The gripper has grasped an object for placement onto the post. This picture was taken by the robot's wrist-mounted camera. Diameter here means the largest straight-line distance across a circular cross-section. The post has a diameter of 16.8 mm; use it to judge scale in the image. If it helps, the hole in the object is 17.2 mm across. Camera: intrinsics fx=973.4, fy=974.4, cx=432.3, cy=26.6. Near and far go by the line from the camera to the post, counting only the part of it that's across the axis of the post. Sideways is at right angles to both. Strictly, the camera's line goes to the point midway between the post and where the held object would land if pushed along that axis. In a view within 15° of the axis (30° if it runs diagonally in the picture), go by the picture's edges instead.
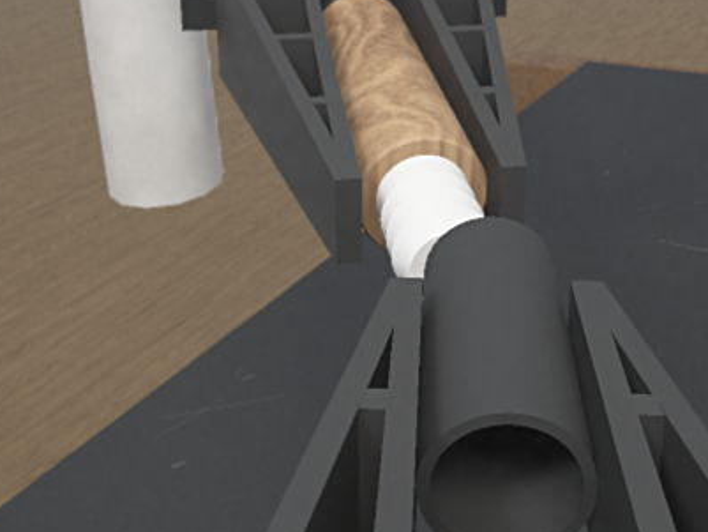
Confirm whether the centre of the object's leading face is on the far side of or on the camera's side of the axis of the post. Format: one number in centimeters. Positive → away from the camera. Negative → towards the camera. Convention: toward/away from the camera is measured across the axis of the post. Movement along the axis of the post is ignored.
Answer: +0.19

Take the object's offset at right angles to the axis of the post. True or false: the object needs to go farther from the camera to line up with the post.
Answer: False

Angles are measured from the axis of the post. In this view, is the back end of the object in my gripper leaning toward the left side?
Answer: Yes

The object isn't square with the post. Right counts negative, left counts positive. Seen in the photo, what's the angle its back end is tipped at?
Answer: 11°

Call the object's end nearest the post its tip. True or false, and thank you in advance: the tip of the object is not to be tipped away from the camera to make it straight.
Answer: True

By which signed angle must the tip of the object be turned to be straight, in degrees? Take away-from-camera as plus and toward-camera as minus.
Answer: -5°

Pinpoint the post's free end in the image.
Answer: (450, 269)

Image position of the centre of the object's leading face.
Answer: (489, 274)

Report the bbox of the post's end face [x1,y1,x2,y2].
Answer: [409, 232, 491, 306]

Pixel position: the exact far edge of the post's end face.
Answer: (464, 301)

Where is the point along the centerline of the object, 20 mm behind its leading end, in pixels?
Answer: (496, 356)

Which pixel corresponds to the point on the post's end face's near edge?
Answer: (436, 236)

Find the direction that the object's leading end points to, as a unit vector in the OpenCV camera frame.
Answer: [0.01, -0.30, 0.95]

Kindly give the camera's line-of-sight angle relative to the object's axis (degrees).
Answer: 32

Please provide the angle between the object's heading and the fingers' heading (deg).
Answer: 0

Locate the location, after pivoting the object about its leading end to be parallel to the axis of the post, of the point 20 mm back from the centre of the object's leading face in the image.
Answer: (526, 357)

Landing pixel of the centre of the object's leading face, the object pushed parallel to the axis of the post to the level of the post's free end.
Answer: (485, 265)

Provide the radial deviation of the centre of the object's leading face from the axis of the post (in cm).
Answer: 0.55
